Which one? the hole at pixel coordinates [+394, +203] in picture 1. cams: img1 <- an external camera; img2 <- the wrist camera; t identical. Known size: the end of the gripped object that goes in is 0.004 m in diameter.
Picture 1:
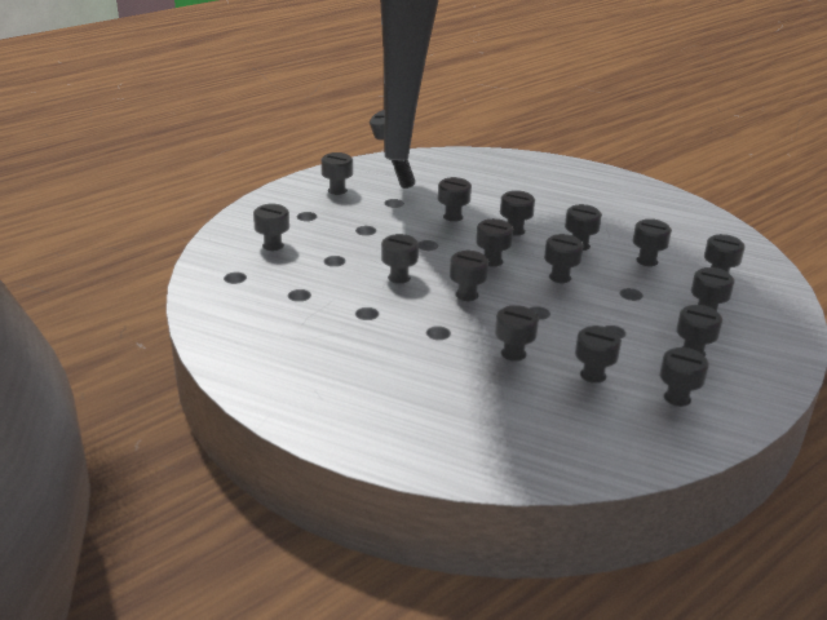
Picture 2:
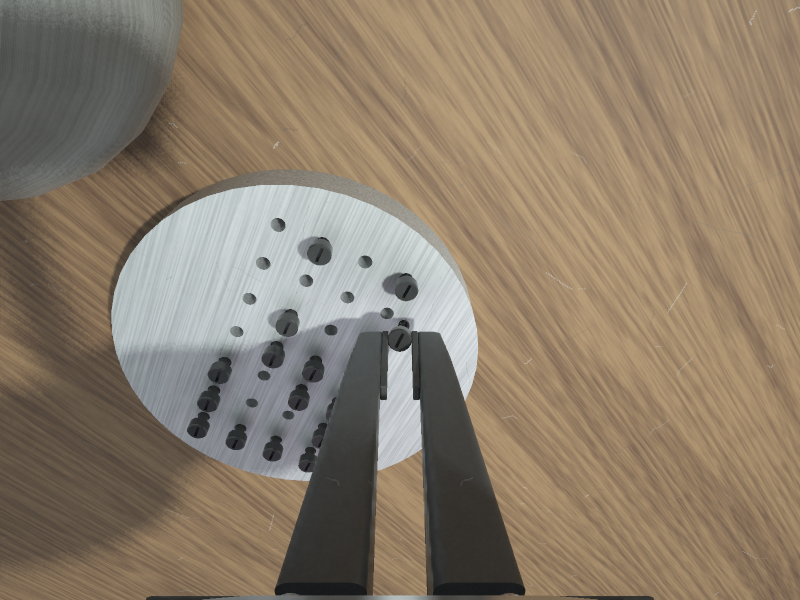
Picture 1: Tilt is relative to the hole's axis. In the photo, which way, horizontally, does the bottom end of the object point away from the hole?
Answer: Right
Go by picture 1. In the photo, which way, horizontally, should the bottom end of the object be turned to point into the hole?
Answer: Left
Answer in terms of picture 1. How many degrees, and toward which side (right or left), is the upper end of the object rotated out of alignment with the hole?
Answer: 18.0° to the left
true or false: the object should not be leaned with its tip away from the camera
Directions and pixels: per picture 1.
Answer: true
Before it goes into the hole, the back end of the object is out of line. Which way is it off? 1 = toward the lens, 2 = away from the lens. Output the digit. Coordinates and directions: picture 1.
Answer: 1
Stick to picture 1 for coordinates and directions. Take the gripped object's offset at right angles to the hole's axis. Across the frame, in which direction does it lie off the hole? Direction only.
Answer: right
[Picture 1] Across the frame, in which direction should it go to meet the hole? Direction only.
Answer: left
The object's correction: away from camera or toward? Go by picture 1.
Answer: Toward the camera.
